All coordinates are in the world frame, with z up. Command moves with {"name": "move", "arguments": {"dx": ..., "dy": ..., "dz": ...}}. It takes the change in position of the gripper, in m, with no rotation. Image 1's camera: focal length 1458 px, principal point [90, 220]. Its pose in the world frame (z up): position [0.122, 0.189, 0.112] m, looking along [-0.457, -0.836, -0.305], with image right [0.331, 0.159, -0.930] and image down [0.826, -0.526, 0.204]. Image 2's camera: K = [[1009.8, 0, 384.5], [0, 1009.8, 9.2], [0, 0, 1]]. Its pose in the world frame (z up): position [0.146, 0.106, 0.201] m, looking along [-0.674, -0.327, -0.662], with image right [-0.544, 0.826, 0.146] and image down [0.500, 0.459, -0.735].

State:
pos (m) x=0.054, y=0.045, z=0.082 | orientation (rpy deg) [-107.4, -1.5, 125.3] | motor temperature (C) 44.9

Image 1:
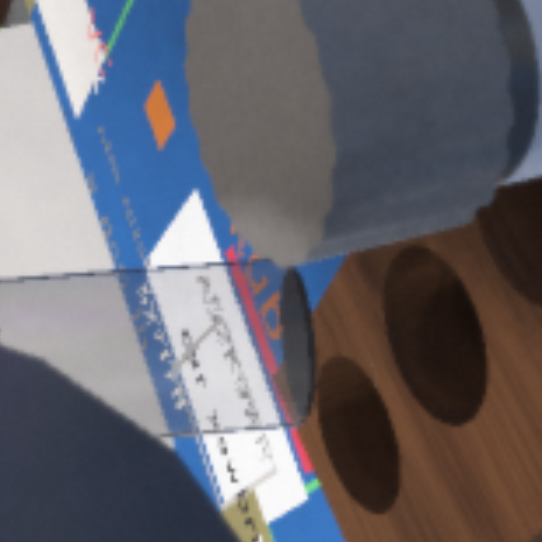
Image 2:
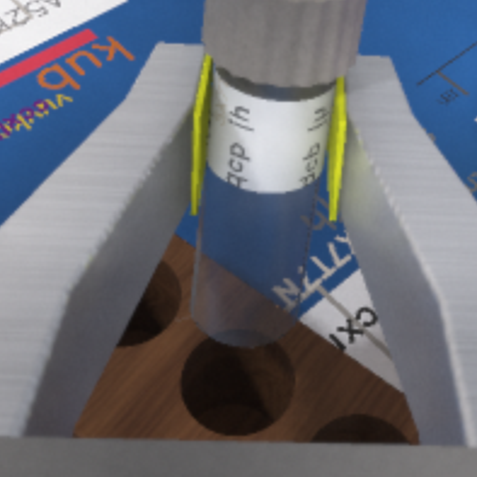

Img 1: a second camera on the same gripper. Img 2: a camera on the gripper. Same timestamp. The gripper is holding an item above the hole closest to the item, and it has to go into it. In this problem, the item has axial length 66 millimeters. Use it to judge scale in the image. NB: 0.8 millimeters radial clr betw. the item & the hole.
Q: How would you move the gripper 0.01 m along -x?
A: {"name": "move", "arguments": {"dx": -0.010, "dy": 0.000, "dz": 0.000}}
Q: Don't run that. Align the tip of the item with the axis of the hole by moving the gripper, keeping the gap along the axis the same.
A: {"name": "move", "arguments": {"dx": 0.005, "dy": 0.003, "dz": 0.000}}
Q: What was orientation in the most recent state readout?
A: [-107.4, -1.5, 125.3]
